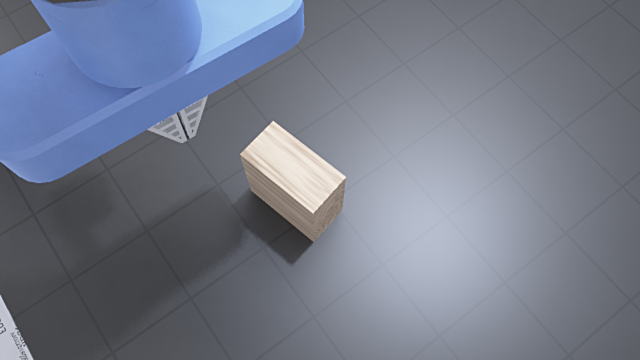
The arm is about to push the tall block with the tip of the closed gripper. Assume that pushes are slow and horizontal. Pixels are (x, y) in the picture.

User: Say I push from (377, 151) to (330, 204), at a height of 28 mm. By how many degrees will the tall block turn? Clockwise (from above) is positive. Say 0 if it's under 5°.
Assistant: 32
